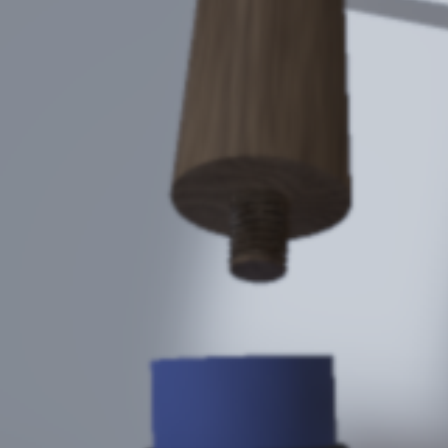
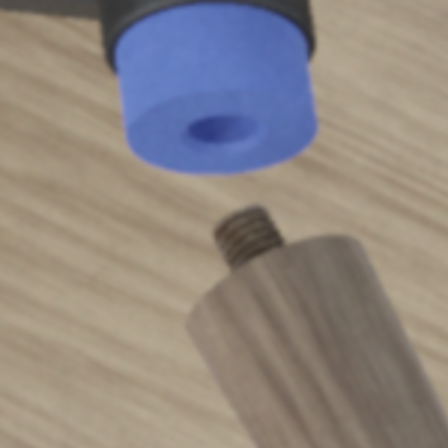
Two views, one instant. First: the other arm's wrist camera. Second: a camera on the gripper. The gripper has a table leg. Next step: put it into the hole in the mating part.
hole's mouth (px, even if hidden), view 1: (242, 358)
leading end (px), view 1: (257, 272)
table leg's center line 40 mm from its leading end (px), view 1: (270, 13)
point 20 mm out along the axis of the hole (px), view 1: (238, 202)
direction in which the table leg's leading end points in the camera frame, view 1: [-0.04, 0.92, -0.39]
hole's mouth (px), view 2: (224, 135)
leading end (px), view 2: (239, 222)
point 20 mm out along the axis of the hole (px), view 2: (244, 285)
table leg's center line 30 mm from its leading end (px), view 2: (351, 426)
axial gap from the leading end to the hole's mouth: 0.0108 m
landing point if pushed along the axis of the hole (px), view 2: (228, 142)
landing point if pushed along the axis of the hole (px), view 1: (260, 357)
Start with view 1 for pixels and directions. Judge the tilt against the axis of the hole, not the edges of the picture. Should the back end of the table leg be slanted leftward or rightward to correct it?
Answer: It should be slanted leftward.
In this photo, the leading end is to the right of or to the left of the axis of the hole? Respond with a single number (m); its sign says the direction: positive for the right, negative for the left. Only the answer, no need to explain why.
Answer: 0.0022
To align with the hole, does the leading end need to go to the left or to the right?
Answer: left
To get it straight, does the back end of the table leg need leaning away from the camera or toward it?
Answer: Toward the camera
